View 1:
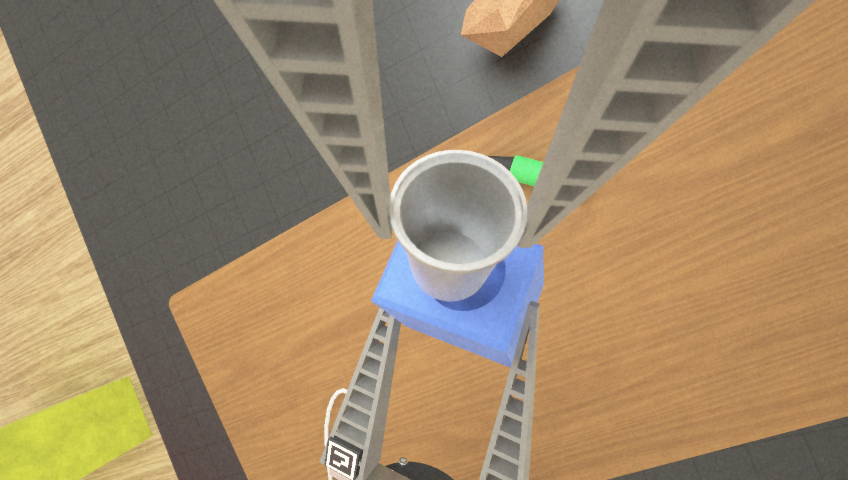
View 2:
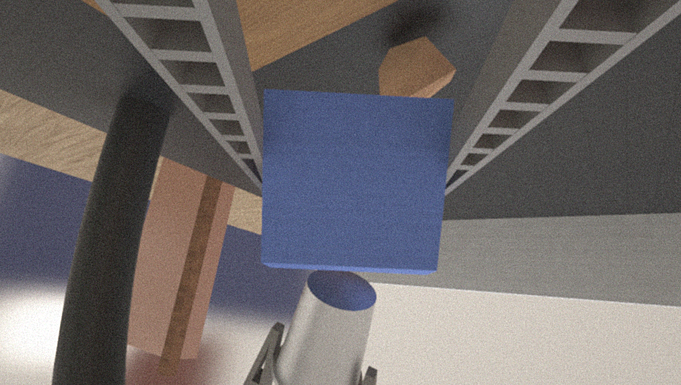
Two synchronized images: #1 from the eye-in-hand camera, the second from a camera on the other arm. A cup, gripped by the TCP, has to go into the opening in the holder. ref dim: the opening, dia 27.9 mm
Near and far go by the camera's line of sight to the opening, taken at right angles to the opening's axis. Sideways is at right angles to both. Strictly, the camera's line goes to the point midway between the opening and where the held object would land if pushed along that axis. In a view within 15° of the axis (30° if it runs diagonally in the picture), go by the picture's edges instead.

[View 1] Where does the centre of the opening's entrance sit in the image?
[464, 271]

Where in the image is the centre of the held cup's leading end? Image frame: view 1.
[449, 264]

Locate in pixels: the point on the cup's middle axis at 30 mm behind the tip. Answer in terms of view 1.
[456, 220]

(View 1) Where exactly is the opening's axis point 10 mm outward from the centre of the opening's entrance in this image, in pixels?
[459, 261]

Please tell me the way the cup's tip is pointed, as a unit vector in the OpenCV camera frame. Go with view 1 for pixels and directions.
[-0.01, 0.43, 0.90]

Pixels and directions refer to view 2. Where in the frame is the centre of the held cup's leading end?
[342, 287]

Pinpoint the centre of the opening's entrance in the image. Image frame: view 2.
[337, 250]

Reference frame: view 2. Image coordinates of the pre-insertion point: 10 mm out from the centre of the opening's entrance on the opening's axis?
[336, 278]

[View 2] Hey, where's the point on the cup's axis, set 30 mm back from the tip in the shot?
[321, 356]

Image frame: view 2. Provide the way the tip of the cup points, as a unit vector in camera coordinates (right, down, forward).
[0.25, -0.92, -0.31]

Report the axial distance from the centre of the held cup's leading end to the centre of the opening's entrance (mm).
12.3 mm

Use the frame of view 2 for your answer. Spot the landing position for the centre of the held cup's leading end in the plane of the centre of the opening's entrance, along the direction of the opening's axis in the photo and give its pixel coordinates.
[344, 253]

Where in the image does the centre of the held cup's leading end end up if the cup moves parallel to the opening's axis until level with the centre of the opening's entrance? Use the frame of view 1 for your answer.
[456, 275]

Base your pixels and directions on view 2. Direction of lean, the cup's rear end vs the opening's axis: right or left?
Left

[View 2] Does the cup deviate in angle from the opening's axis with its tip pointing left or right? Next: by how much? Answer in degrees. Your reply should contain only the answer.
Right, 11.4°

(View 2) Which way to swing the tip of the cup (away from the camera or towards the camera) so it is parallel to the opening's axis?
Away

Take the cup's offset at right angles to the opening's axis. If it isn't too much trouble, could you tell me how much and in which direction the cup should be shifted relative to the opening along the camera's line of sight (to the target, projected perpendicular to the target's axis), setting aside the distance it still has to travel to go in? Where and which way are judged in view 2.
2.5 mm away from the camera
